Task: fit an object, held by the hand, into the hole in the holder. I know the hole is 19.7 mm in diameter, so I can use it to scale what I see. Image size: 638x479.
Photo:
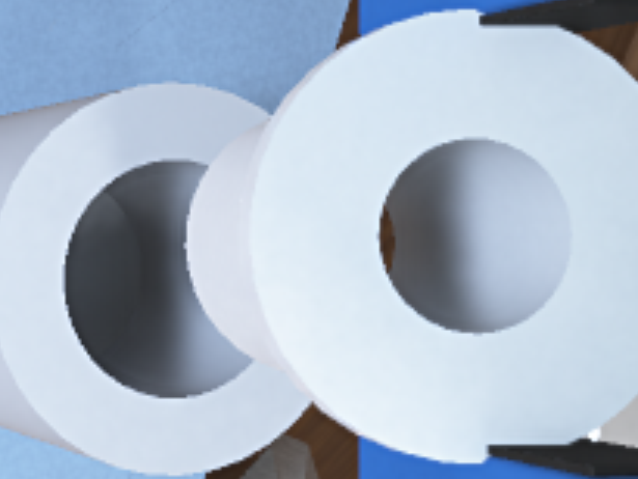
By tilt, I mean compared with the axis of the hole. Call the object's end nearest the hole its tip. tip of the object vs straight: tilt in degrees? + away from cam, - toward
+10°
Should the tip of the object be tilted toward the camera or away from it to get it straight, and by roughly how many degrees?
Toward the camera, 10°
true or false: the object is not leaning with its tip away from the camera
false
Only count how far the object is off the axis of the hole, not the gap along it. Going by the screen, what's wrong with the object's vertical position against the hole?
It's high
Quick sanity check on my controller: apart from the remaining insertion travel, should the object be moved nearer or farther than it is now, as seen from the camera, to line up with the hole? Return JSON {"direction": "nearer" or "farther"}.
{"direction": "nearer"}
